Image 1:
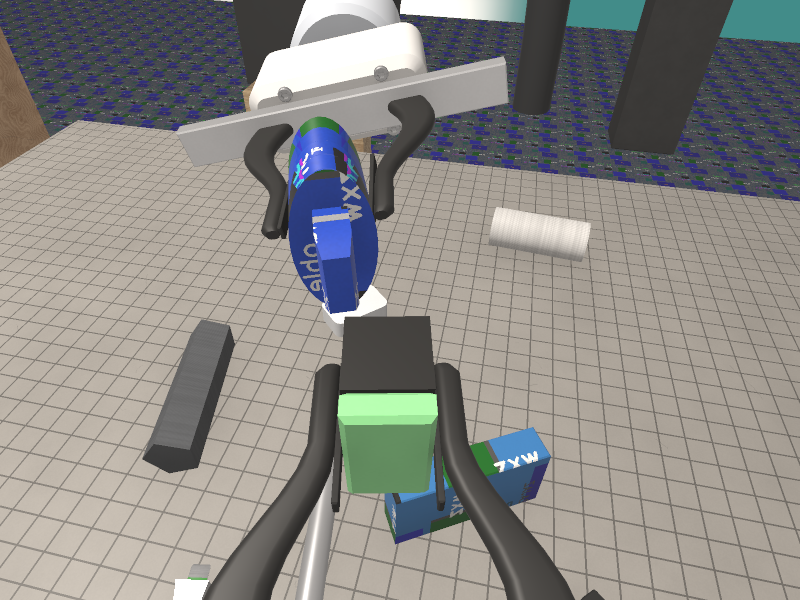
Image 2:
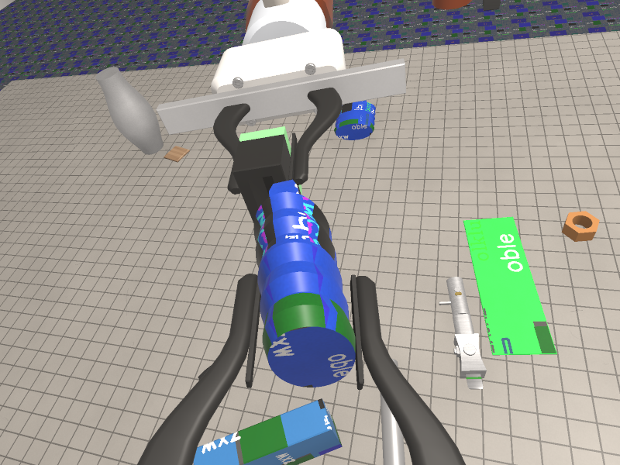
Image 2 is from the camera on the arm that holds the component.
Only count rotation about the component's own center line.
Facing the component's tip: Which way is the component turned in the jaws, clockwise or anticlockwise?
clockwise
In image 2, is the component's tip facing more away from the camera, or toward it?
away
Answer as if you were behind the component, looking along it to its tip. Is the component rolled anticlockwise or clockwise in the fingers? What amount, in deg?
anticlockwise, 10 degrees
